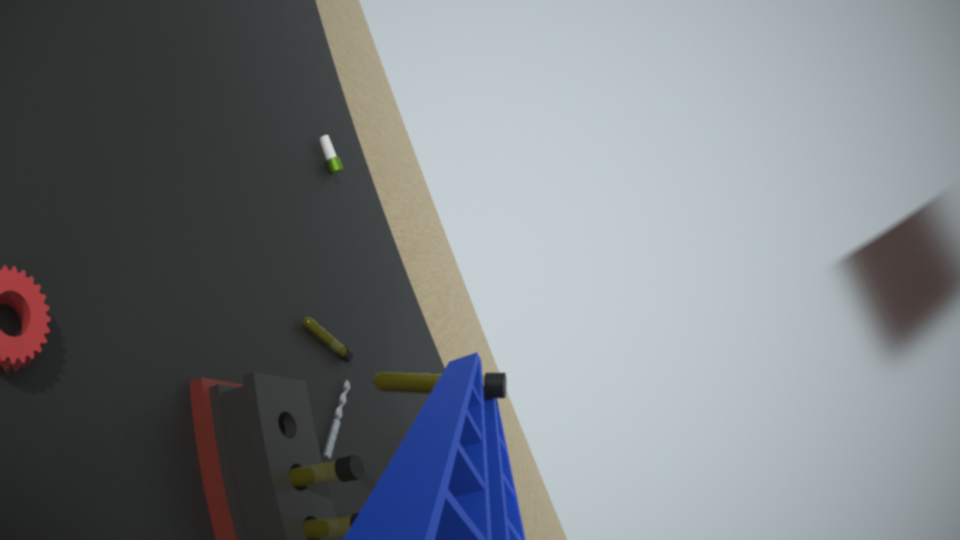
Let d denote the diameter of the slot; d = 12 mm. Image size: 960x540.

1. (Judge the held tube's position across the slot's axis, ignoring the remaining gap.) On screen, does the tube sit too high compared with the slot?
Yes
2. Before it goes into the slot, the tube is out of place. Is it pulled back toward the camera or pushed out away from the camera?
Pushed out
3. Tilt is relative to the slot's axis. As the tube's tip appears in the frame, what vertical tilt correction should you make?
Tip tilted down
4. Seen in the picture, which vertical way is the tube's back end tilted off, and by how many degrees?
Down, 19°
